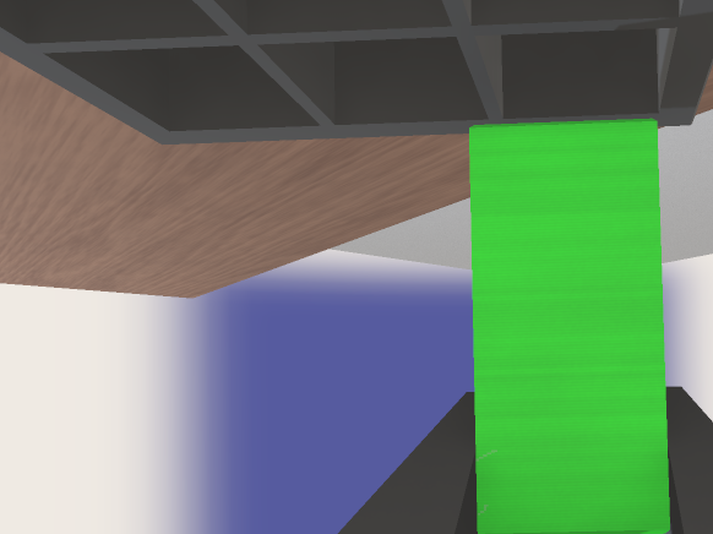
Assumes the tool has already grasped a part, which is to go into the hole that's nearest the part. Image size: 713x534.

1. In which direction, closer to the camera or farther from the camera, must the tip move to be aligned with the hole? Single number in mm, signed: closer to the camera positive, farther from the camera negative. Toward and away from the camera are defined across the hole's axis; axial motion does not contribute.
3
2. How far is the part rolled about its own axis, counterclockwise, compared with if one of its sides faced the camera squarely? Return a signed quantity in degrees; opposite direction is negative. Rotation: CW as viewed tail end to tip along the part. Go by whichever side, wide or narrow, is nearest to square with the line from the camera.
2
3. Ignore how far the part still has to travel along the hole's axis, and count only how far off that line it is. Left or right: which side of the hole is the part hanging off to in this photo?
left
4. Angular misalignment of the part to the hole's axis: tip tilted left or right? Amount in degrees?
0°
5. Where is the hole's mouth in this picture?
(578, 79)
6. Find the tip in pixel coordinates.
(566, 153)
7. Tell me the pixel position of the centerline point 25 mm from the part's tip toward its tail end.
(570, 268)
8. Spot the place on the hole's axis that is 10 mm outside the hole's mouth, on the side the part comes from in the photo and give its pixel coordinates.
(579, 125)
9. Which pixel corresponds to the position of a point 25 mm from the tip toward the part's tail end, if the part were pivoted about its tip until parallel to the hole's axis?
(570, 268)
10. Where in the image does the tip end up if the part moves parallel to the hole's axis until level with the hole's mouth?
(565, 87)
